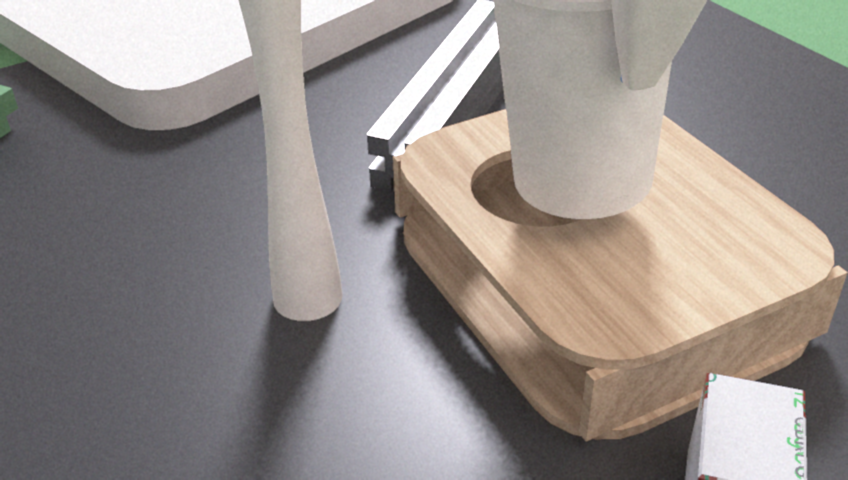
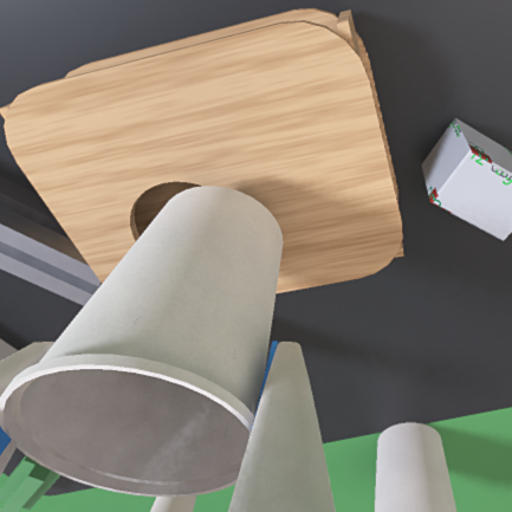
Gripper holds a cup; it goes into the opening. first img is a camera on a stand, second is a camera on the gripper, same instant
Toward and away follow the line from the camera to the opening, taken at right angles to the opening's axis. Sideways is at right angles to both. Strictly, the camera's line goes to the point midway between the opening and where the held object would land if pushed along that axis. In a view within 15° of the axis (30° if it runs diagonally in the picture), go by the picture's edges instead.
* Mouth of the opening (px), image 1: [538, 184]
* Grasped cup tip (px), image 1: [582, 176]
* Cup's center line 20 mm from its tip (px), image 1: [584, 109]
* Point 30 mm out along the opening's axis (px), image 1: [544, 89]
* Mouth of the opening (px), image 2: [190, 233]
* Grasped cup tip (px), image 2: [222, 237]
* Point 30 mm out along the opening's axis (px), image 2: [151, 297]
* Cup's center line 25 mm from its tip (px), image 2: [194, 301]
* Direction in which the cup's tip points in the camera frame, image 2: [0.00, -0.58, 0.81]
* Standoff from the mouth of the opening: 11 mm
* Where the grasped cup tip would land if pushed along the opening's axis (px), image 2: [232, 216]
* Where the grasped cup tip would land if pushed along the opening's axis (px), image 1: [579, 211]
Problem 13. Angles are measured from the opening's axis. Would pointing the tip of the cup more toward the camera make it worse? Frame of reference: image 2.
Yes
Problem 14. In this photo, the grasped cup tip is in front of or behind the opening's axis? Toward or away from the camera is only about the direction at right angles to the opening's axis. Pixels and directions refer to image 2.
In front
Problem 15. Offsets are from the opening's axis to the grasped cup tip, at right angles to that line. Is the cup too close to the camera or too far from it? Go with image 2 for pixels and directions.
Too close
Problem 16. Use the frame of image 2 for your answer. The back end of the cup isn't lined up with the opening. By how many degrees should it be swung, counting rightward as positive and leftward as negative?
-2.0°
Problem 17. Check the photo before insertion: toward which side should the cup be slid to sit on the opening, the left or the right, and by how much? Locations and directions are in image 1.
The left, 12 mm
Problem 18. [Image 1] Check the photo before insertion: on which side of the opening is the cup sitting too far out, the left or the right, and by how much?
The right, 12 mm
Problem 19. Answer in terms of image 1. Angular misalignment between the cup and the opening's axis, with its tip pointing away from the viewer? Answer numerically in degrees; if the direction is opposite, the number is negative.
1.4
